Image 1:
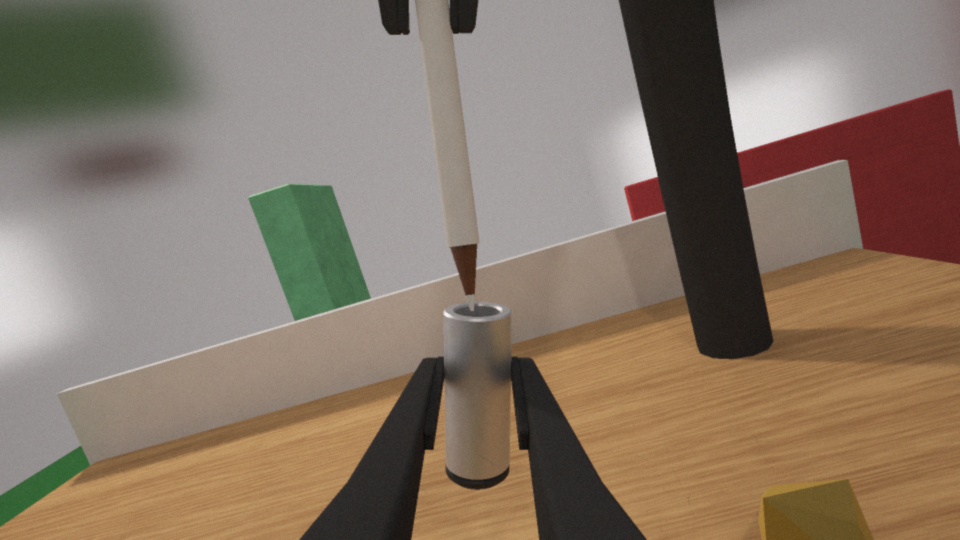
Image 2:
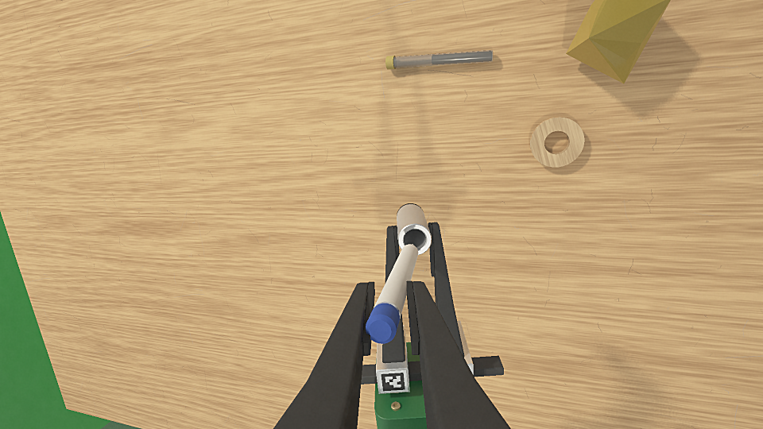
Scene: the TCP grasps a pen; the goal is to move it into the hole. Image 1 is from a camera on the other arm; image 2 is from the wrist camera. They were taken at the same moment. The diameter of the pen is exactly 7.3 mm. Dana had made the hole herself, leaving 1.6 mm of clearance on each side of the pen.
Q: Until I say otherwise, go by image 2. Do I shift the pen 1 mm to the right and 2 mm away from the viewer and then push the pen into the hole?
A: Not yet. That move goes the wrong way. Tilt the pen's tail end 6.7° to the right and 8.8° away from the viewer, pivoting on its leading end. Shift the pen 1 mm to the right and 2 mm toward the viewer. Then push it straight in.
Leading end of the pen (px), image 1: (472, 310)
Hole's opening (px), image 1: (477, 309)
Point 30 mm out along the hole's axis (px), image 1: (477, 176)
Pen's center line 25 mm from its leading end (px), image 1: (457, 199)
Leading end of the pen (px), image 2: (412, 245)
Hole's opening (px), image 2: (414, 240)
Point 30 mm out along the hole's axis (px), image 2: (419, 265)
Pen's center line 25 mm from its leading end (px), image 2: (407, 258)
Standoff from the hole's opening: 0 mm
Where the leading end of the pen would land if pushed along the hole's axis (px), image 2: (412, 244)
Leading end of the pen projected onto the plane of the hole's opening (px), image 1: (472, 312)

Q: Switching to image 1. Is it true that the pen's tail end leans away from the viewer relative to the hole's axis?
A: Yes

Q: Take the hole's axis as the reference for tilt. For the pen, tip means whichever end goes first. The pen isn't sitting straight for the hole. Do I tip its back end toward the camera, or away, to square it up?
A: Toward

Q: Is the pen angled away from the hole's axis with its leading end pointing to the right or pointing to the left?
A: Right

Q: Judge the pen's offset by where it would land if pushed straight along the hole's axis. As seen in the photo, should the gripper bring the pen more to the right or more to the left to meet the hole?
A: It should bring it more to the right.

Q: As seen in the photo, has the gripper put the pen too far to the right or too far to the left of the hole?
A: It has put it too far to the left.
